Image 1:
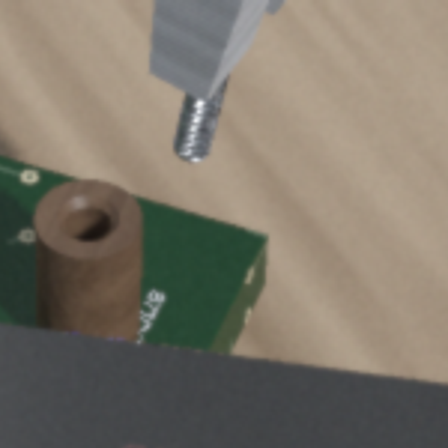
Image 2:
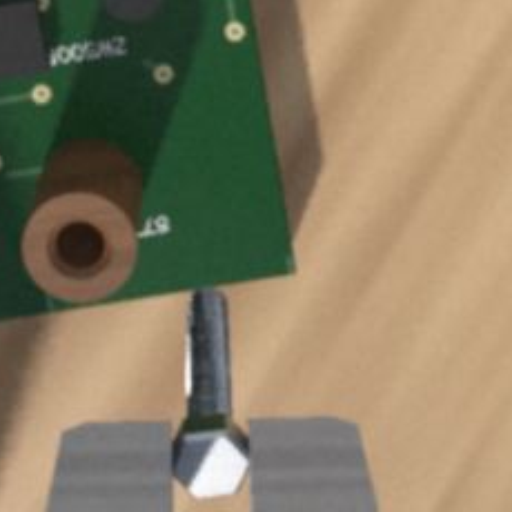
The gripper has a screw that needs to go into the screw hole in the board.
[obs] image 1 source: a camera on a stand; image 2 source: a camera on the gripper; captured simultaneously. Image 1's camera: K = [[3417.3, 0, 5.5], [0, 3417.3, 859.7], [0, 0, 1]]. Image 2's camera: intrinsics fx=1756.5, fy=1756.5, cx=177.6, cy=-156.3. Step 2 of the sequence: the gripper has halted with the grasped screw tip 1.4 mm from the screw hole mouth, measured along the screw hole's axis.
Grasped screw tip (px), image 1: (191, 148)
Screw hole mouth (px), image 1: (88, 218)
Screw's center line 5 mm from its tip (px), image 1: (201, 106)
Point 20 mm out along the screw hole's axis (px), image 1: (88, 25)
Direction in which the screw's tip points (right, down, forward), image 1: [-0.11, 0.47, 0.88]
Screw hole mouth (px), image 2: (79, 247)
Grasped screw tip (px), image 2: (207, 304)
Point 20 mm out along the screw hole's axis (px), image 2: (57, 368)
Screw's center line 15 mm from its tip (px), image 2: (209, 431)
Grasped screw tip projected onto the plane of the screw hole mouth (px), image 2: (207, 296)
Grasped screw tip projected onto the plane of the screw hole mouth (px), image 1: (190, 162)

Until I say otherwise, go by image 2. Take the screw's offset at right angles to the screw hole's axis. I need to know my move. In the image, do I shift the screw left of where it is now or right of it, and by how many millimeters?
Left of it, 9.5 mm

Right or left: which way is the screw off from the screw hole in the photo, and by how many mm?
Right, 9.5 mm

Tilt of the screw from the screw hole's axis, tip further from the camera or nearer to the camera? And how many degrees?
Nearer, 9 degrees

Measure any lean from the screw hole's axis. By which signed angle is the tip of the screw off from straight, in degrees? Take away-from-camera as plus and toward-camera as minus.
-9°

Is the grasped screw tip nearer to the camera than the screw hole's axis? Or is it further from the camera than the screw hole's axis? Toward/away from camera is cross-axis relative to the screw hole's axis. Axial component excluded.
Further

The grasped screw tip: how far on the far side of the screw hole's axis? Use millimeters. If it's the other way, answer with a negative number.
2.9

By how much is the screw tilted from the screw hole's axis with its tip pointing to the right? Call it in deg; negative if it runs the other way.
-1
